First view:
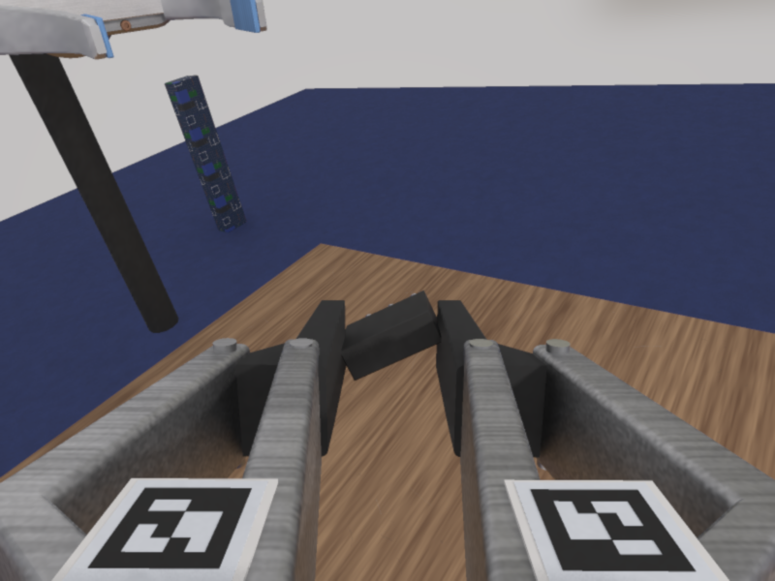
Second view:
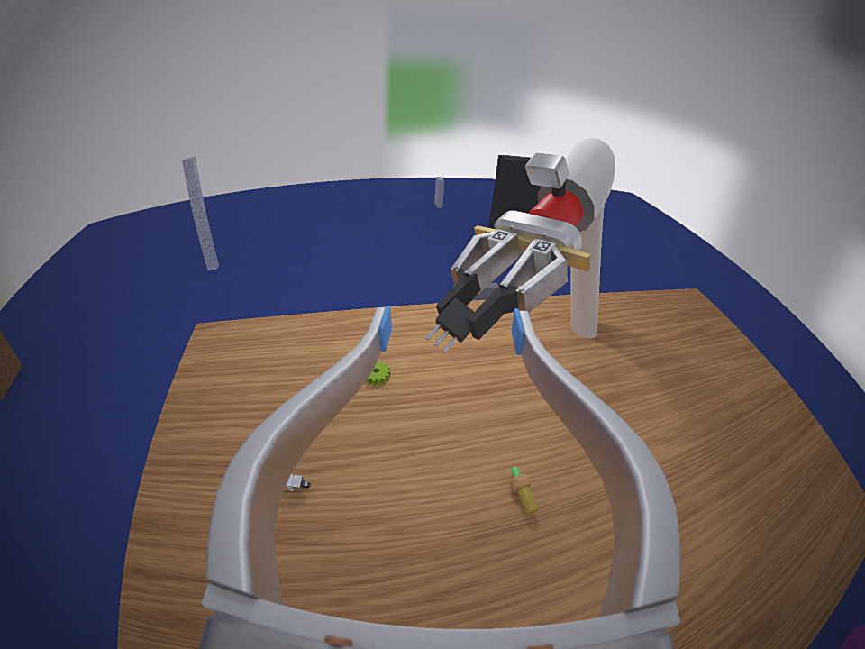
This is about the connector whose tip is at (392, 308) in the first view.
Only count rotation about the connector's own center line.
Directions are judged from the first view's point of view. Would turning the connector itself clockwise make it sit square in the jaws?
Yes
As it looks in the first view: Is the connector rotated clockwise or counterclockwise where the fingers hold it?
Counterclockwise
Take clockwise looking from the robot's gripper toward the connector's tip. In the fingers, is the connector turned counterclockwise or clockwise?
Counterclockwise
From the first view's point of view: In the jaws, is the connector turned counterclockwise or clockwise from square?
Counterclockwise
